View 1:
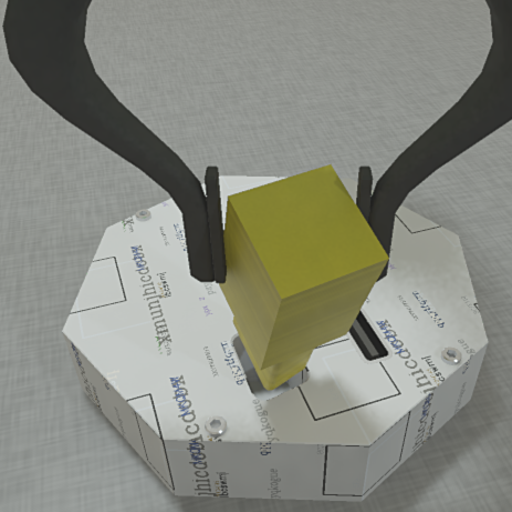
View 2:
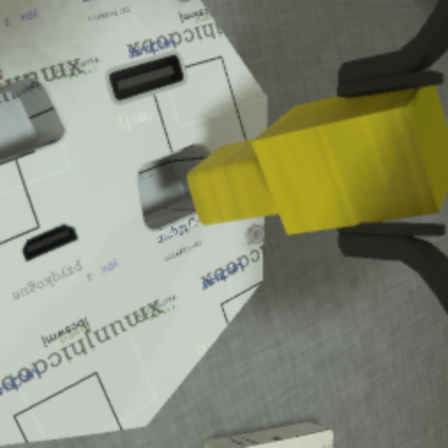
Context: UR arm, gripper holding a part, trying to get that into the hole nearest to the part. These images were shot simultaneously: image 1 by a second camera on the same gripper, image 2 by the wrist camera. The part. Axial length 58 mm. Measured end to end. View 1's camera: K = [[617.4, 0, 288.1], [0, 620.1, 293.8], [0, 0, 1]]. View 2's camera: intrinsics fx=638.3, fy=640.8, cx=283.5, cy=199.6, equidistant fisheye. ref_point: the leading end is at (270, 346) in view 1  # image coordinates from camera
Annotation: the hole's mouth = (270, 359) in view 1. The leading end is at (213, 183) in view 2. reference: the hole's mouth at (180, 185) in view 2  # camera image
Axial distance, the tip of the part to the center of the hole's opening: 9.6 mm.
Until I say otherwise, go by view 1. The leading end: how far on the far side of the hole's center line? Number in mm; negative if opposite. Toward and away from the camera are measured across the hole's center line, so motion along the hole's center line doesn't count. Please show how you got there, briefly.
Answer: View 1: leading end at (270, 346), hole at (270, 359)
View 2: leading end at (213, 183), hole at (180, 185)
Let g be the gap along the axis, d the offset away from view 1's camera, and s the offset to the right in view 1
s ≈ 0.2 mm
In view 1 it looks 3.4 mm out along the axis: 0.67 g + 0.74 d = 3.4
In view 2 it looks 8.3 mm out along the axis: 0.5 g - 0.87 d = 8.3
Solving: g = 9.5 mm, d = -4.1 mm
Final answer: -4.1

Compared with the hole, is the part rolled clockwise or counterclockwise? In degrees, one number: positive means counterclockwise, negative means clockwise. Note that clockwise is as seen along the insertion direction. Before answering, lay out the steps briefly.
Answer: Across its leading end, its midline runs from (249, 355) to (292, 338)
Matched to the hole, that would run from (247, 352) to (293, 340)
So it's rolled about 7° counterclockwise
Final answer: +7

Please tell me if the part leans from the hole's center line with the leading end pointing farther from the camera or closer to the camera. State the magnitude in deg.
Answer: 21° farther

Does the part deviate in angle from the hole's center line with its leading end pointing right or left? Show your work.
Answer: Leading end at (270, 346)
50 mm back along its center line: (300, 250)
If it were straight, that would be at (266, 188)
The difference has a component of 31.2 px right
At about 4.76 px/mm, that's 31.2 / 4.76 = 6.6 mm
Its back end leans asin(6.6 / 50) = 8° that way, so its leading end points left
Final answer: left

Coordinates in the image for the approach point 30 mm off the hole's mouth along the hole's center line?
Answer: (268, 279)

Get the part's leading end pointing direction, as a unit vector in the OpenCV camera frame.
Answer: [-0.15, 0.46, 0.88]

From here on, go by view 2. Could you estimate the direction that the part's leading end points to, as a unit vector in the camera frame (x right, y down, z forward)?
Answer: [-0.85, 0.15, 0.51]

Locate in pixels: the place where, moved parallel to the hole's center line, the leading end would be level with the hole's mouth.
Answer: (194, 184)

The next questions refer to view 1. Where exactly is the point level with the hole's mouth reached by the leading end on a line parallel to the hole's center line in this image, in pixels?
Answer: (271, 370)
